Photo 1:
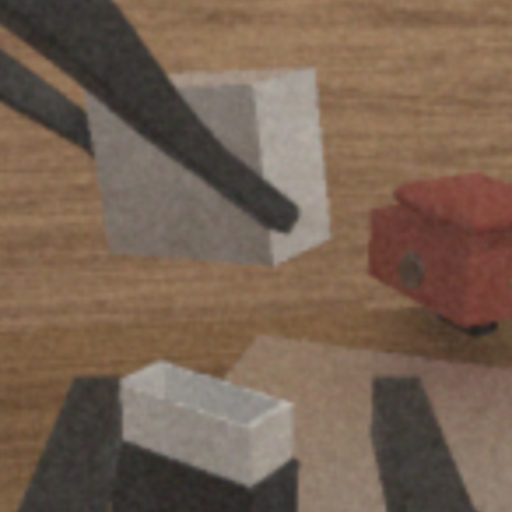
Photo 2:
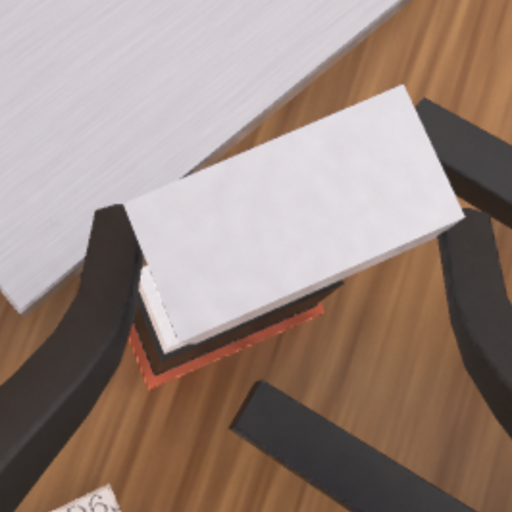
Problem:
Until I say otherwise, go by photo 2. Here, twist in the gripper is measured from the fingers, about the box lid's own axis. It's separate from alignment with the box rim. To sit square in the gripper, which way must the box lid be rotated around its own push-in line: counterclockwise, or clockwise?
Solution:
It must be rotated clockwise, by 24.0 degrees.
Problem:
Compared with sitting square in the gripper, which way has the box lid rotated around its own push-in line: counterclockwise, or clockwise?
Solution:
It has rotated counterclockwise, by 24.0 degrees.
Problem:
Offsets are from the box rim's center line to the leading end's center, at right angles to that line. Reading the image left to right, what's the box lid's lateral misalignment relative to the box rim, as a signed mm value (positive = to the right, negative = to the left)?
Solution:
+3.9 mm
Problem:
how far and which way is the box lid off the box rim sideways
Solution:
3.9 mm right
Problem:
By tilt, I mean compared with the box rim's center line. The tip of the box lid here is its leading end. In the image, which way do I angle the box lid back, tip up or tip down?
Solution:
Tip down
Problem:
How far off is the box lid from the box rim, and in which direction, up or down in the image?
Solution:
1.1 mm up
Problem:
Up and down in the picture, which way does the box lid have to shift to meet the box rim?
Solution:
Down
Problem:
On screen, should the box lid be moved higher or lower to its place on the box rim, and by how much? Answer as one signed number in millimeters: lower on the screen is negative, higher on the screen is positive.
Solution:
-1.1 mm
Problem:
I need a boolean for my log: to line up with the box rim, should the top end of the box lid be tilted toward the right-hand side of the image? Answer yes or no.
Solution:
yes
